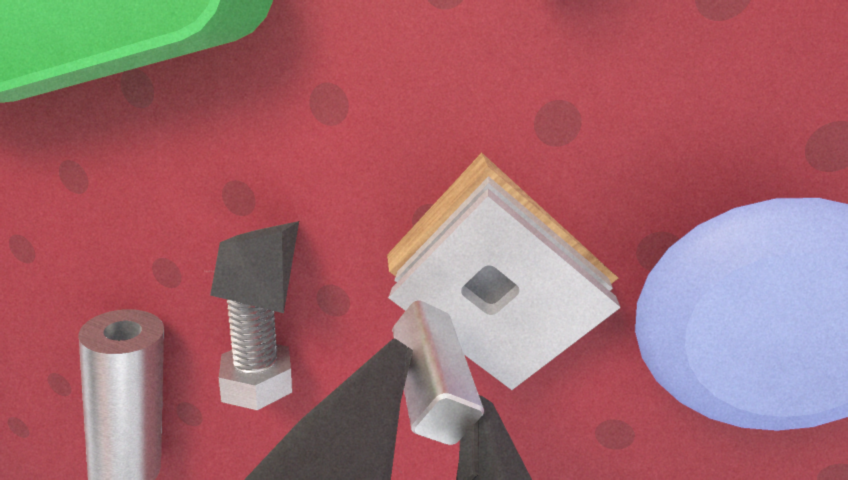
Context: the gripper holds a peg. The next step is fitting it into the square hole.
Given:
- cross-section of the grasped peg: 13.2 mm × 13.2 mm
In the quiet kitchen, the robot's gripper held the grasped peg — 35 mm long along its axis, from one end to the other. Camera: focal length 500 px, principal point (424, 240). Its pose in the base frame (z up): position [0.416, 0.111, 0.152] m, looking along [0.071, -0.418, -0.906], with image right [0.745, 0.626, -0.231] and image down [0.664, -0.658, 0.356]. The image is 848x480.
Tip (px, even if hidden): (421, 322)
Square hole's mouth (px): (490, 290)
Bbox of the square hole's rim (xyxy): [457, 262, 523, 318]
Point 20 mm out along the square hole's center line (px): (489, 332)
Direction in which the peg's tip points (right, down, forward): [-0.18, -0.48, 0.86]
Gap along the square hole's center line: 11.6 mm
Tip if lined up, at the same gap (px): (489, 313)
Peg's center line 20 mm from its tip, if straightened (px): (410, 370)
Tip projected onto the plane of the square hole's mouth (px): (426, 299)
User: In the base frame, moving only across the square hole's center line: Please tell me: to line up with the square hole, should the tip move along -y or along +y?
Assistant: +y
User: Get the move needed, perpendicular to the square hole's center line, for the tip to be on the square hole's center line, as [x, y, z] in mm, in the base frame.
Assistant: [11.5, 15.5, -1.6]
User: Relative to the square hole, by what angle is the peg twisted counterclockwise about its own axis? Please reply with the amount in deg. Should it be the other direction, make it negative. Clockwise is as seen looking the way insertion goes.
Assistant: +4.2
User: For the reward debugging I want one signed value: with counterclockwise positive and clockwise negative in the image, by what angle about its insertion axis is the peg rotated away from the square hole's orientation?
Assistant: 4.2°
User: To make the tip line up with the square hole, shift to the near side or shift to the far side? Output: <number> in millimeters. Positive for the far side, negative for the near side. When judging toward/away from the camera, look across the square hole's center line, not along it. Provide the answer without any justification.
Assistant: -5.9
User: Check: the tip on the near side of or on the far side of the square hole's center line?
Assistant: Far side
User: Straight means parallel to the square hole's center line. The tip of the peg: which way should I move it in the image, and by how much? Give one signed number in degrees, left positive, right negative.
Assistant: -17.4°
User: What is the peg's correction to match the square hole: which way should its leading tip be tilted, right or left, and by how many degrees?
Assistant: Right, 17.4 degrees
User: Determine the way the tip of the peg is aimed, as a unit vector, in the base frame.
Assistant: [-0.39, -0.15, -0.91]
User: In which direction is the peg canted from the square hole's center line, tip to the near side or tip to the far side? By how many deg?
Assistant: 1.4° to the near side
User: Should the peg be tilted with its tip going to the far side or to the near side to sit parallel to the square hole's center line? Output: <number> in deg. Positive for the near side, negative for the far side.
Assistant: -1.4
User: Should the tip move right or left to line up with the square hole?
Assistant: Right
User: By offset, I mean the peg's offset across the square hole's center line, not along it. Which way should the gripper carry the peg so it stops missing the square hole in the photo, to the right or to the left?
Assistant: It should carry it to the right.
